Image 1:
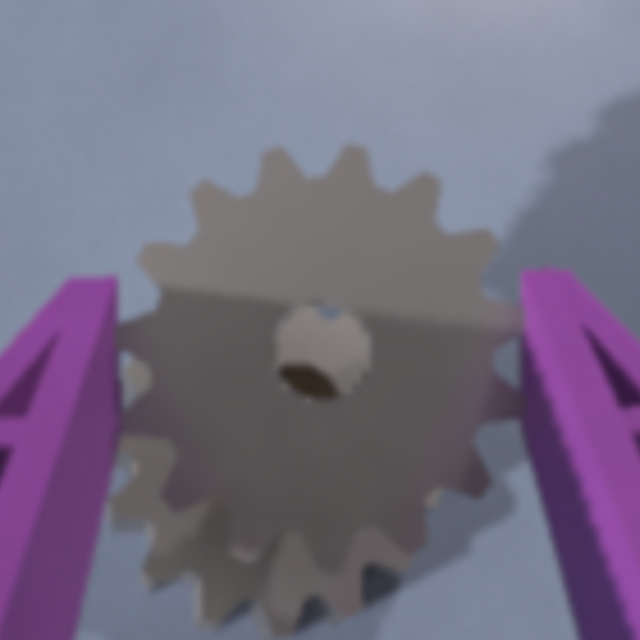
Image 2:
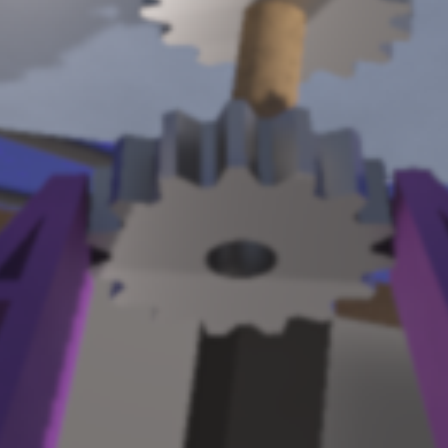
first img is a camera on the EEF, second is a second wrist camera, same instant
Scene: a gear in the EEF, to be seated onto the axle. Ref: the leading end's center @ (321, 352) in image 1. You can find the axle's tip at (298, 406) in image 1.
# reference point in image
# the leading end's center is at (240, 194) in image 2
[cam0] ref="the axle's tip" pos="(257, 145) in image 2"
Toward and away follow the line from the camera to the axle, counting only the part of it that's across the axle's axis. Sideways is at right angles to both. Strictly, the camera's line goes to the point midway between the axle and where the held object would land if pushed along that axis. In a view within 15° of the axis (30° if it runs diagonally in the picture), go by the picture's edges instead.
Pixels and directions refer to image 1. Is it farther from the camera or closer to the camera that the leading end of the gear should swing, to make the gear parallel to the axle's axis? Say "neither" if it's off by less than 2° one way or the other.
closer
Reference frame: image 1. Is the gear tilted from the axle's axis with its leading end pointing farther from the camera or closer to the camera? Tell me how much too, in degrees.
farther, 16°
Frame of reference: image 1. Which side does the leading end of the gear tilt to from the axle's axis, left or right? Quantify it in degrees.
0°
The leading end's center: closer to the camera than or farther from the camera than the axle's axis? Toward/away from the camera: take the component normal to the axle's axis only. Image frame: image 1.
farther
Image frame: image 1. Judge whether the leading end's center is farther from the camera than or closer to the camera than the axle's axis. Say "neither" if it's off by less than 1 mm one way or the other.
farther
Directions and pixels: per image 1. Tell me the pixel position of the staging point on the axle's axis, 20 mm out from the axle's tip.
(327, 354)
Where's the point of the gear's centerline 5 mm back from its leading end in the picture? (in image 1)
(321, 350)
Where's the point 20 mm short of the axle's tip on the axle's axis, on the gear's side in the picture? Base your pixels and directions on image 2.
(238, 298)
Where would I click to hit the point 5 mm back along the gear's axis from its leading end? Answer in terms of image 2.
(240, 227)
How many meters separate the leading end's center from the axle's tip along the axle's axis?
0.0054 m
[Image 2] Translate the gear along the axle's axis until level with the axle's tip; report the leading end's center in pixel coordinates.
(245, 156)
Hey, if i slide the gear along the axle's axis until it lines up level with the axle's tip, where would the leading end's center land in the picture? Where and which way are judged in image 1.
(313, 366)
